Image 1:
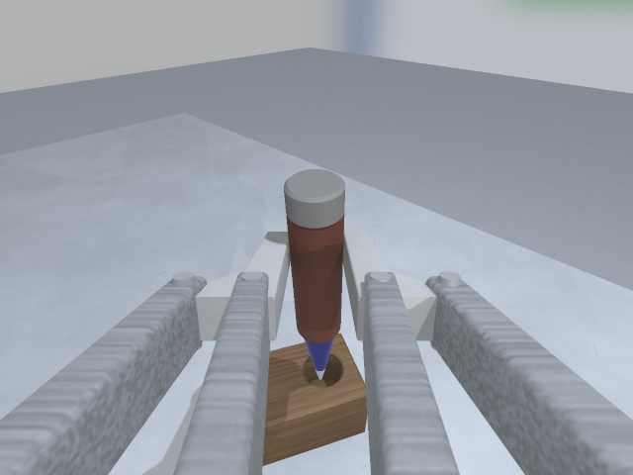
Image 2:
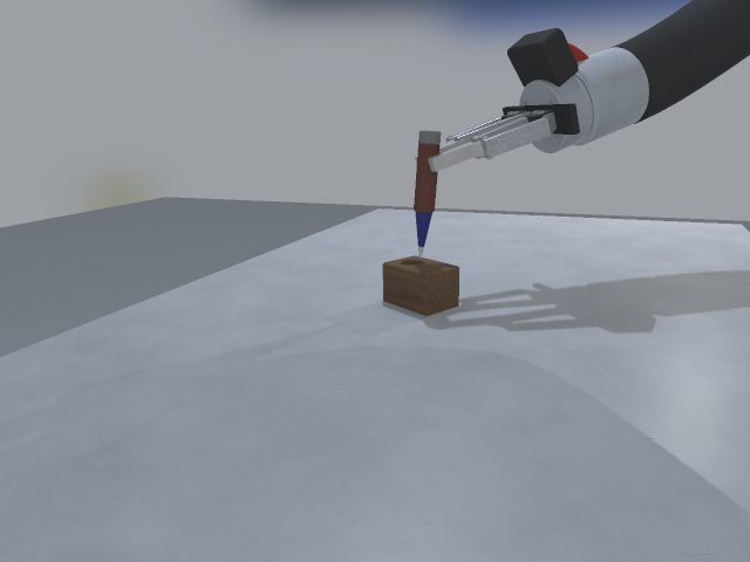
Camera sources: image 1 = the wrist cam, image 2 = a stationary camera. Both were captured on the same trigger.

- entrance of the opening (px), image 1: (322, 367)
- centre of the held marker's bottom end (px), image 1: (320, 377)
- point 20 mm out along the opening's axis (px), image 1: (323, 341)
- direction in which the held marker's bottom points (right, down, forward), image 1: [0.02, 0.77, 0.64]
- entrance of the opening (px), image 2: (411, 262)
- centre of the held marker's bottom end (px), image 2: (420, 257)
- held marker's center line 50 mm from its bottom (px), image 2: (424, 199)
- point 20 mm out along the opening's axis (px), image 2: (411, 239)
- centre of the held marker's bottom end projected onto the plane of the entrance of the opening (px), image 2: (420, 261)
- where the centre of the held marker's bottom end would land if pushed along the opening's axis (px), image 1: (320, 381)

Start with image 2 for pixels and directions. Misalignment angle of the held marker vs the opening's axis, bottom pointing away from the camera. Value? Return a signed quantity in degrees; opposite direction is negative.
-1

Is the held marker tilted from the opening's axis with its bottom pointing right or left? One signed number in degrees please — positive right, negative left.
-4

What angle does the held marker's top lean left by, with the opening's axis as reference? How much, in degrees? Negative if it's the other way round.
-4

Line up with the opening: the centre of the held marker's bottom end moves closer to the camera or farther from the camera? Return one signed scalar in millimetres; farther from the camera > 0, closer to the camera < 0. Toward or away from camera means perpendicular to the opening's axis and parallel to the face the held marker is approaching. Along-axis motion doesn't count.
-2.1

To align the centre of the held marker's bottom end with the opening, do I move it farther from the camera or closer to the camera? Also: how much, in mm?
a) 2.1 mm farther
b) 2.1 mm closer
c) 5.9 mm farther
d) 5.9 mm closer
b

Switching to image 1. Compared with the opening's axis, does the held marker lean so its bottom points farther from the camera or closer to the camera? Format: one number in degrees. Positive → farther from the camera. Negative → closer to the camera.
+4

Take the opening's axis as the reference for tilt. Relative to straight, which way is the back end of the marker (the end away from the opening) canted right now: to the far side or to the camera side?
Camera side
